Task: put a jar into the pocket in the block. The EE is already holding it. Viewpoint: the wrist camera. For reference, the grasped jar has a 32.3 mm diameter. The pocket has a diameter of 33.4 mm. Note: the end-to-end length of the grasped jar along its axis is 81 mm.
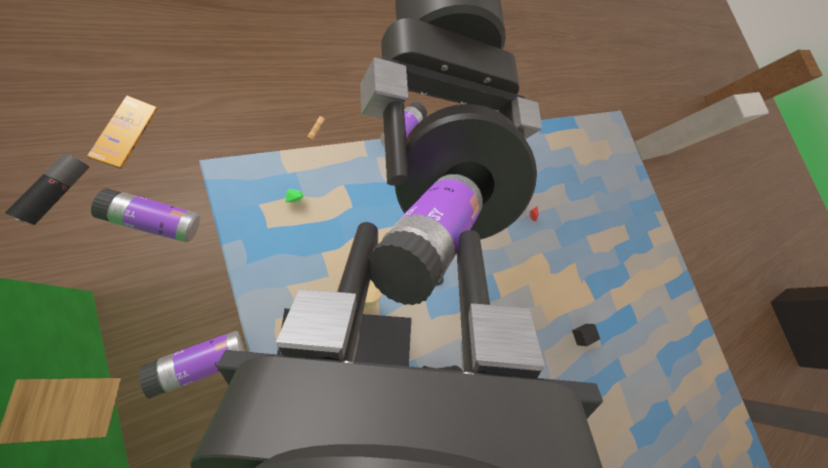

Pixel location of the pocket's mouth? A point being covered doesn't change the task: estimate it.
[467, 187]
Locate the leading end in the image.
[456, 198]
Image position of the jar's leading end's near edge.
[454, 176]
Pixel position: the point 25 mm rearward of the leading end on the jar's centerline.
[443, 216]
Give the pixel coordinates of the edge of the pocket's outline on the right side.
[494, 182]
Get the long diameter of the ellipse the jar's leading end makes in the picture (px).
46
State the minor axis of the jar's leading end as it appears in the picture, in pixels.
41
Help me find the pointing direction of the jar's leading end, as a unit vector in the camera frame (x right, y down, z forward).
[0.41, -0.48, 0.77]
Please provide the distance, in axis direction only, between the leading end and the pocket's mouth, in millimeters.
8.9
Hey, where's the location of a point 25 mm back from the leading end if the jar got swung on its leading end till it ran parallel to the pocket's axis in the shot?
[459, 219]
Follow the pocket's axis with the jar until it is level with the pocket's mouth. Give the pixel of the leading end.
[456, 191]
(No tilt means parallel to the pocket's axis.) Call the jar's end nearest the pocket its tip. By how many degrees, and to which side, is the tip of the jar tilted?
20° to the right
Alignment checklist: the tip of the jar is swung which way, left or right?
right
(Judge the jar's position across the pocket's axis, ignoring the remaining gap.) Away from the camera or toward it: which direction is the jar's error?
Away from the camera.
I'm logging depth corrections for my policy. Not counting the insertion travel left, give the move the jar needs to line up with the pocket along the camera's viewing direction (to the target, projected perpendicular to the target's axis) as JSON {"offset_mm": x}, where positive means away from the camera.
{"offset_mm": -2.0}
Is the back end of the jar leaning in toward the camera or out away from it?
toward
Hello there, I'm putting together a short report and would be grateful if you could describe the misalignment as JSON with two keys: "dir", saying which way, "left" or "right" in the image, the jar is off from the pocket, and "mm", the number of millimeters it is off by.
{"dir": "left", "mm": 7.2}
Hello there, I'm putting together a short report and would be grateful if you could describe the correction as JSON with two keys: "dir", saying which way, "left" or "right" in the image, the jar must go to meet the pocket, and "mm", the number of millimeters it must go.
{"dir": "right", "mm": 7.2}
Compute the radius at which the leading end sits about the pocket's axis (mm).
7.5
